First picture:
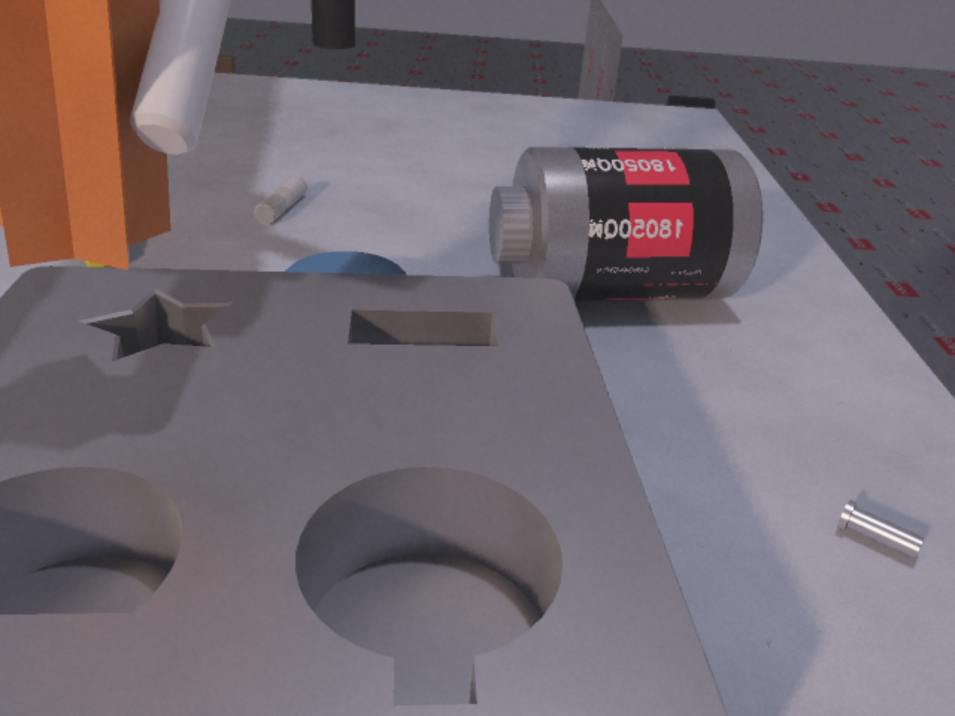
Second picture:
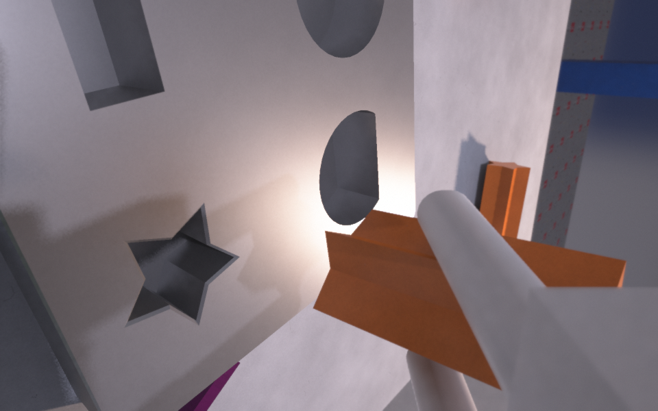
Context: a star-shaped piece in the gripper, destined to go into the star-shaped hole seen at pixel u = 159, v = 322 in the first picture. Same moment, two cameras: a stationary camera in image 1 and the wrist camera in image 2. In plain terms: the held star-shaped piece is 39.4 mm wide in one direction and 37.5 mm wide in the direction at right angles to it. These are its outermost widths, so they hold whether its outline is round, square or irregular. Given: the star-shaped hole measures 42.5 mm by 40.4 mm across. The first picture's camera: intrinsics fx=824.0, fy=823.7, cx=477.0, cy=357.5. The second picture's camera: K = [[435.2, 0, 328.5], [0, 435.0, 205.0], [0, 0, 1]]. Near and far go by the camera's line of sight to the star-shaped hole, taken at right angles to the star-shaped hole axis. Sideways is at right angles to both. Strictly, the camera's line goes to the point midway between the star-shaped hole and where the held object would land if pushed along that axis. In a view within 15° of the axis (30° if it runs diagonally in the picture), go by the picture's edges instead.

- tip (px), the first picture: (82, 238)
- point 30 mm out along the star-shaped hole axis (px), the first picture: (145, 231)
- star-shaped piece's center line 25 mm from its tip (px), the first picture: (71, 136)
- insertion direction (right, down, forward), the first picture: [-0.06, 0.85, 0.52]
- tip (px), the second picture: (352, 266)
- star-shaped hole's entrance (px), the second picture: (182, 271)
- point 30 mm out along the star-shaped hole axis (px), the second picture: (237, 304)
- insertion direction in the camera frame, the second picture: [-0.75, -0.23, 0.61]
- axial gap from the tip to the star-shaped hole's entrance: 44 mm
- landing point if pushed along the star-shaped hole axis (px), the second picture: (265, 231)
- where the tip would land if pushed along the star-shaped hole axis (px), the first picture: (112, 388)
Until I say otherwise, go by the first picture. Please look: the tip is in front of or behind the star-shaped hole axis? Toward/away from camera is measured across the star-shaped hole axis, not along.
in front
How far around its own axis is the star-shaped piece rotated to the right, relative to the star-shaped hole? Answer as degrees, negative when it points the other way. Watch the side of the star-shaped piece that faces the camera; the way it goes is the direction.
-9
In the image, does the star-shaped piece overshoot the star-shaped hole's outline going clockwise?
Yes.
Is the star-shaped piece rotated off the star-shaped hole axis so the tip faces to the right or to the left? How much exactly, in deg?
4° left
